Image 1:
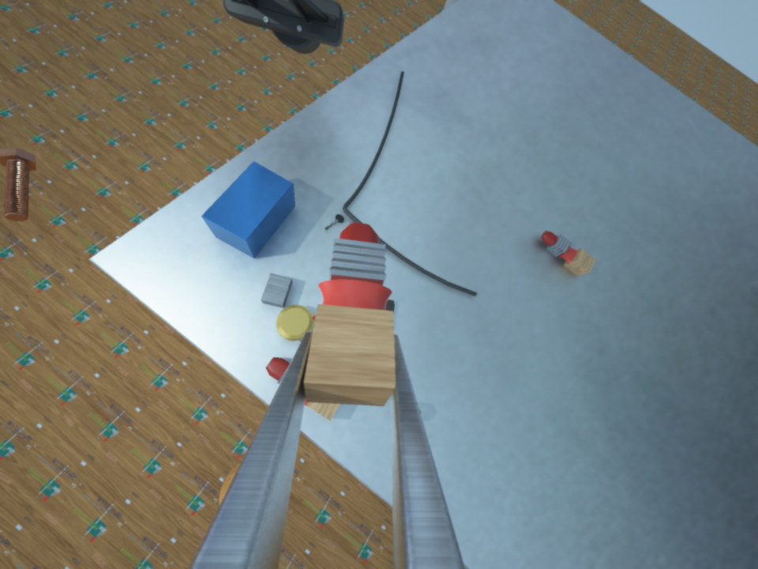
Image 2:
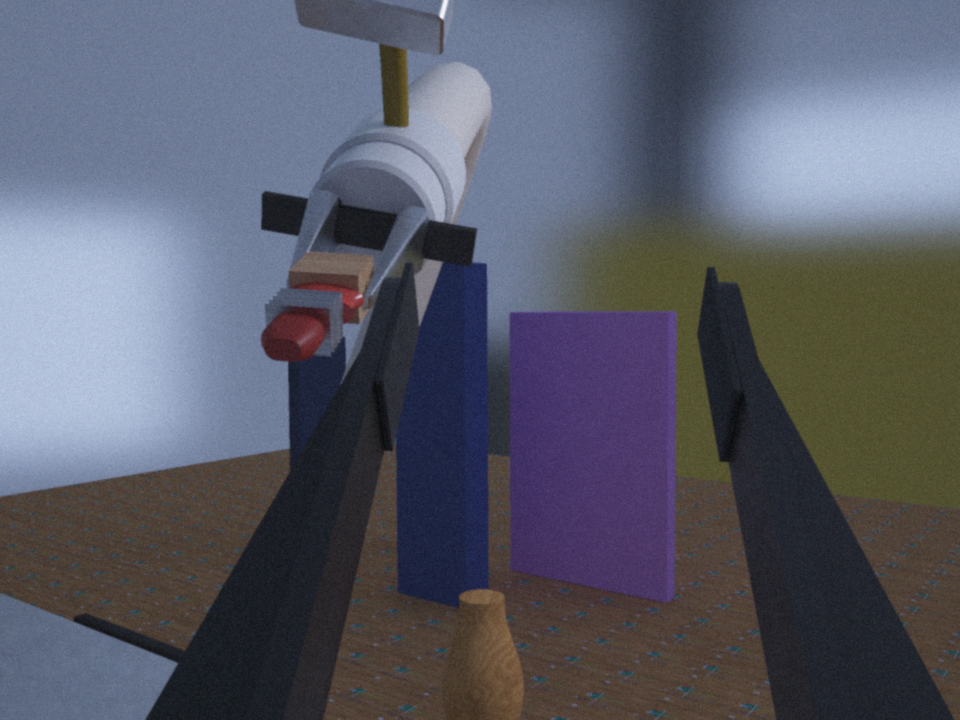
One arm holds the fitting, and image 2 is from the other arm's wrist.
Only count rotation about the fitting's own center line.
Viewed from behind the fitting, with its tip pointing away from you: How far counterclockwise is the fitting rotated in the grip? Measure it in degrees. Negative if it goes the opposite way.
-7
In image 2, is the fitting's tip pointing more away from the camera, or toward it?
toward
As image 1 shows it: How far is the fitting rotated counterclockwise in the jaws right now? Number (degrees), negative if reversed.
-7
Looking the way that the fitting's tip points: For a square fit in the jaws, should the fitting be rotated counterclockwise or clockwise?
counterclockwise
